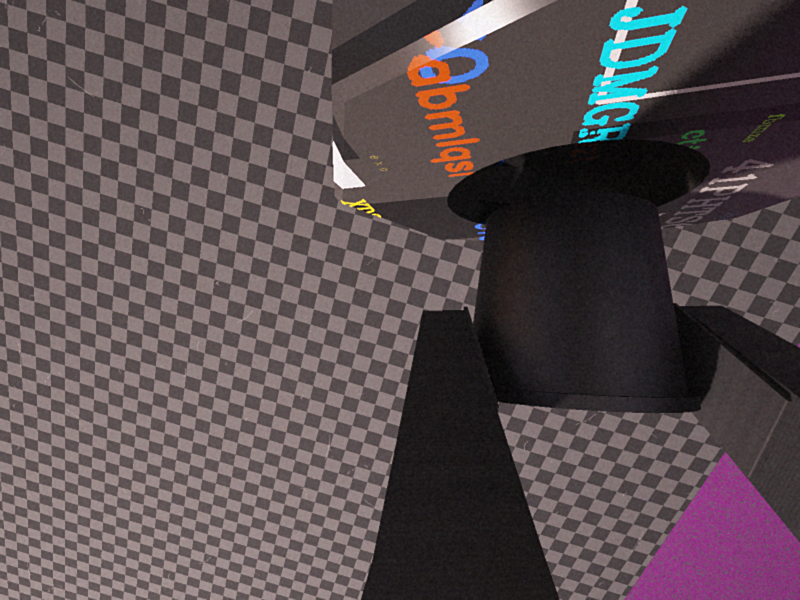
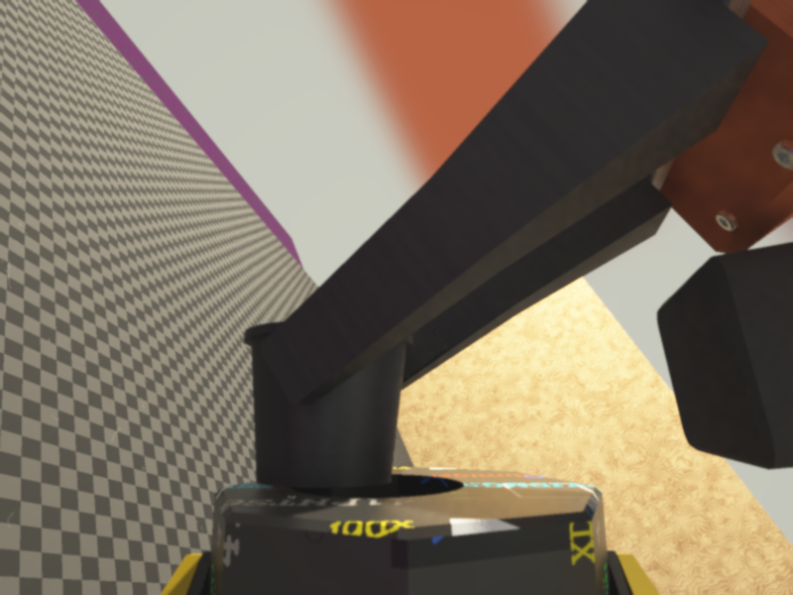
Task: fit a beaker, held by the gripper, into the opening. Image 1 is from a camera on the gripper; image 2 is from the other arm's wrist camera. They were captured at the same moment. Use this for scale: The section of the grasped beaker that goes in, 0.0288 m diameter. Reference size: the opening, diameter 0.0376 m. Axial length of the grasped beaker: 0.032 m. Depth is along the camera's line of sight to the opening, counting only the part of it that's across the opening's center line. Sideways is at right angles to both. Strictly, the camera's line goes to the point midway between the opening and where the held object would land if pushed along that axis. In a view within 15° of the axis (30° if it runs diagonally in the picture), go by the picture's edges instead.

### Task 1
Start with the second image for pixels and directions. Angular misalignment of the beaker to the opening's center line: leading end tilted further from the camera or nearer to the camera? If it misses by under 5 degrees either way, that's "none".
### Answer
none
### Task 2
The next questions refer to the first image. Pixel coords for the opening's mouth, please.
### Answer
(566, 195)
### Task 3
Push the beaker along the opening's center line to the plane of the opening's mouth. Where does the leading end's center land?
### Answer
(566, 216)
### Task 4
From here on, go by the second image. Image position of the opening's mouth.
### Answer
(378, 484)
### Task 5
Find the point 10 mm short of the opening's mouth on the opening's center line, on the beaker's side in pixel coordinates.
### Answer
(378, 437)
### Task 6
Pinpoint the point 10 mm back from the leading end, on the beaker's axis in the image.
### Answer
(326, 433)
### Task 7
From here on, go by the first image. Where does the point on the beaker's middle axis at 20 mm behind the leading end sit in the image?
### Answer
(567, 330)
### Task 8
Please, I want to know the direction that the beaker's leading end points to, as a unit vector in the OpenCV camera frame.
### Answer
[0.04, -0.99, 0.12]
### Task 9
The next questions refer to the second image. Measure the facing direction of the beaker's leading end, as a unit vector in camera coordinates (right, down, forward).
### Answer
[-0.01, 0.97, -0.25]
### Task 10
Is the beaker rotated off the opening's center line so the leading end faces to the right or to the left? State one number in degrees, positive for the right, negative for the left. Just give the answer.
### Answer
-1
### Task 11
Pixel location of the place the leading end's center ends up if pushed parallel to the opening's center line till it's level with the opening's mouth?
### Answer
(324, 485)
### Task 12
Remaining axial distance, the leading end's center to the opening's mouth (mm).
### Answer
0.8 mm
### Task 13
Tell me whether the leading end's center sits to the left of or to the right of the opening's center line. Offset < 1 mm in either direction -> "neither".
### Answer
Left
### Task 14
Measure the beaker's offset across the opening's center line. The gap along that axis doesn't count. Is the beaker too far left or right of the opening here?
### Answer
left
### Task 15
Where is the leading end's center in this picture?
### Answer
(324, 481)
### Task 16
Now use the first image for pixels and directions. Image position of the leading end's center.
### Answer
(566, 220)
